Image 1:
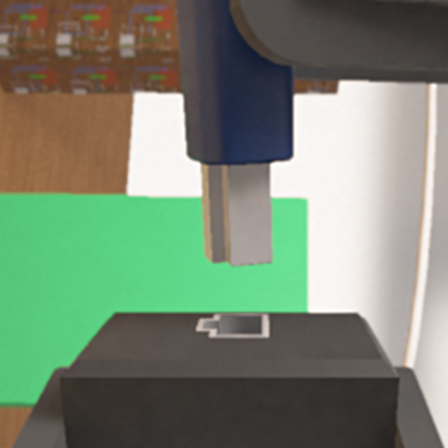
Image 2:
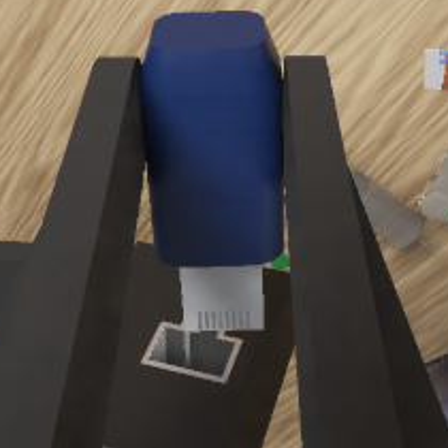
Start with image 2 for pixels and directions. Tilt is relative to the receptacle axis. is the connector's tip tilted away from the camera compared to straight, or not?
no
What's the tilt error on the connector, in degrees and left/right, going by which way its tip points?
2° right
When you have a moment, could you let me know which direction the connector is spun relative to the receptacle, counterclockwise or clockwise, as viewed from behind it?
Counterclockwise
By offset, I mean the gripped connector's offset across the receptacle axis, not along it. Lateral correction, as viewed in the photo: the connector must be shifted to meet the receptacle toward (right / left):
Left
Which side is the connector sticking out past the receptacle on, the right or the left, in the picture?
right
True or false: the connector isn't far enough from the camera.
True
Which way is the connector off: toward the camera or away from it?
Toward the camera, 2 mm.
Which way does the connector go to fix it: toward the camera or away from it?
Away from the camera, 2 mm.
